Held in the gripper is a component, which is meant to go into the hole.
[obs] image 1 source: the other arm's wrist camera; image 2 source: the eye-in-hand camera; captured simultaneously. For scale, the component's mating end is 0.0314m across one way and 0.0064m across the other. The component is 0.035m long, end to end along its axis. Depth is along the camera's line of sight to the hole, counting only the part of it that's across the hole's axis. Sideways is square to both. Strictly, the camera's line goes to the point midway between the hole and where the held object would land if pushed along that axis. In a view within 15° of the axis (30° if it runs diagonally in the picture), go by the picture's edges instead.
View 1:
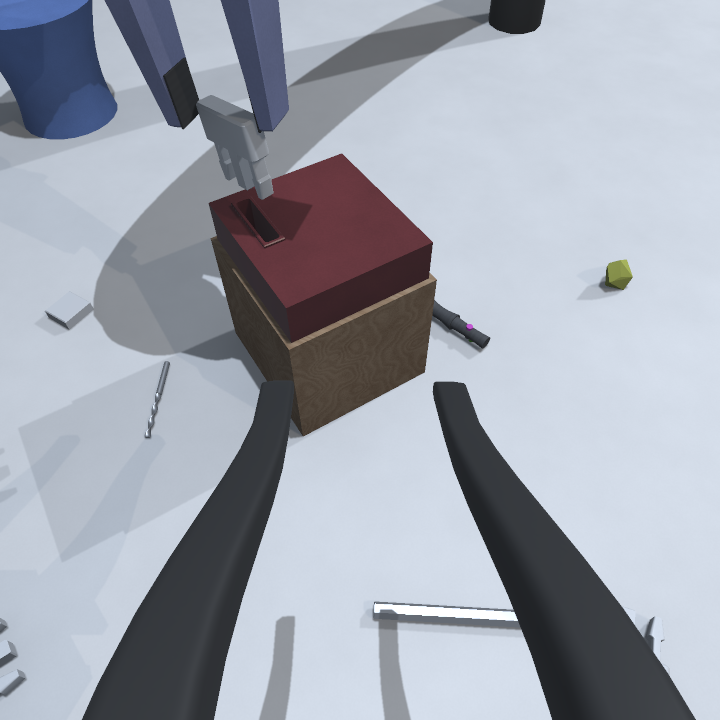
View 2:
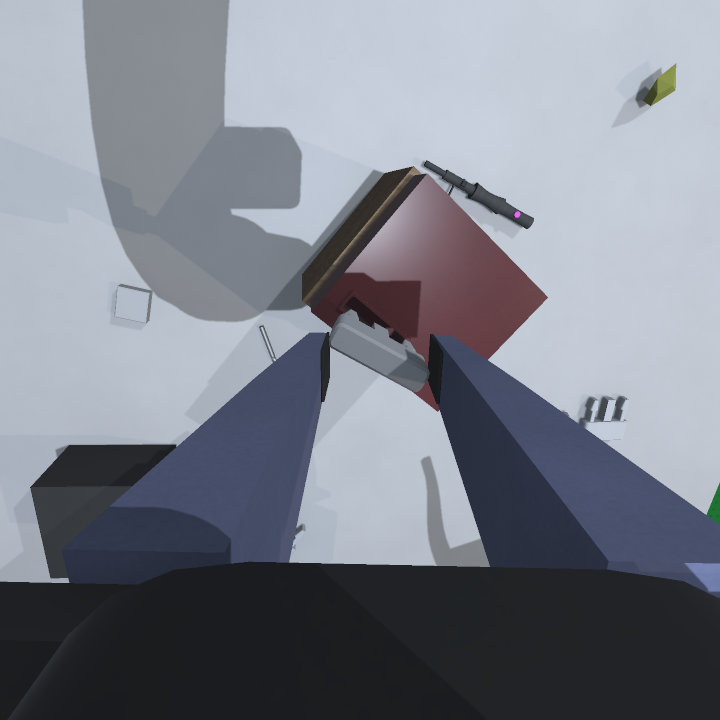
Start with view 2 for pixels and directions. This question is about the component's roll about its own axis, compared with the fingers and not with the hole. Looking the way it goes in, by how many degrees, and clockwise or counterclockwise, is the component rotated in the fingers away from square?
It's rotated 29° clockwise away from square.
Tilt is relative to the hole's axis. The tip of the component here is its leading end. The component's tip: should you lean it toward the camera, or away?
toward
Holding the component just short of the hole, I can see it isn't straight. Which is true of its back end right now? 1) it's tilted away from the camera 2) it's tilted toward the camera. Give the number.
2
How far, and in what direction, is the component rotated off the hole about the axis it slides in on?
12 degrees counterclockwise
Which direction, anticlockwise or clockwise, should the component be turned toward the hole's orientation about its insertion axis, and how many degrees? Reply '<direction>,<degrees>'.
clockwise,12
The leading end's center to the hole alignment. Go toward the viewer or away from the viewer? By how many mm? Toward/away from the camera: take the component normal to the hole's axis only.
away, 2.3 mm
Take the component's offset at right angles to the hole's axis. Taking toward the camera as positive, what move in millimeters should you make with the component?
-2.3 mm
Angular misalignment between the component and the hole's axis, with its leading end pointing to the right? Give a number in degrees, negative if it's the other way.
6
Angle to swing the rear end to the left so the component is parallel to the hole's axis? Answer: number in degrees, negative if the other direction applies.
-6
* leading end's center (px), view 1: [249, 185]
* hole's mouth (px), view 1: [257, 219]
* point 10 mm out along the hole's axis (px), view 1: [253, 202]
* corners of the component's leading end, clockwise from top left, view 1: [225, 178], [236, 172], [274, 192], [262, 199]
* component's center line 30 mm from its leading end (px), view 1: [229, 120]
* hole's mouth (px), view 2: [375, 324]
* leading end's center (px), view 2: [377, 332]
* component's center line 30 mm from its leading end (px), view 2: [379, 354]
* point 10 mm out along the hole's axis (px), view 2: [378, 331]
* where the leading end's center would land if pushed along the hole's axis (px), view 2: [370, 321]
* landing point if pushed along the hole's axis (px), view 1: [254, 216]
